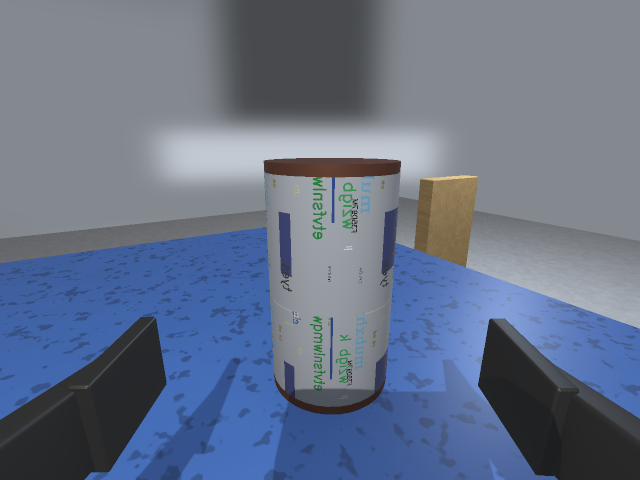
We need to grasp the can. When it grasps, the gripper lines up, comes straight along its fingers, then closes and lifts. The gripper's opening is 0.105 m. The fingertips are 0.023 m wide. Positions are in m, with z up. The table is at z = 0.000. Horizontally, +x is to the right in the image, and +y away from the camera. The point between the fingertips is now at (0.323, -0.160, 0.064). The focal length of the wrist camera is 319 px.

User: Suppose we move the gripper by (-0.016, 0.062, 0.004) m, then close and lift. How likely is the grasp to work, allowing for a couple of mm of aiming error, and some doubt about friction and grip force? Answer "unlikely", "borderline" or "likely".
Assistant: borderline

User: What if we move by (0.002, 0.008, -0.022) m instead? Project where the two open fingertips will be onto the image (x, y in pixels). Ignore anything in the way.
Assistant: (185, 389) and (468, 391)

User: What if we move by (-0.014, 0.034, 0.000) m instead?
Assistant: (167, 302) and (411, 303)

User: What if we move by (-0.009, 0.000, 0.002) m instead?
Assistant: (133, 345) and (456, 346)

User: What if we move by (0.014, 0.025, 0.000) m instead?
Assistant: (225, 313) and (486, 314)
